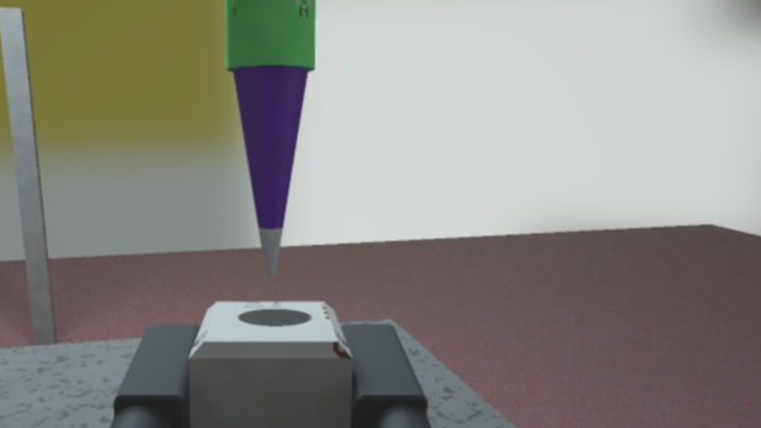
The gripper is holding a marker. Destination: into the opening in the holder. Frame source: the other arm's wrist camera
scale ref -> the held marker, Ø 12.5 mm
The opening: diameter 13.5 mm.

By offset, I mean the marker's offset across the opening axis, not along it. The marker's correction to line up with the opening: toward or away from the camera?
Away
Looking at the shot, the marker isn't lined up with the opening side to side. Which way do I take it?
Right
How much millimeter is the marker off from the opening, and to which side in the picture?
0.7 mm to the left
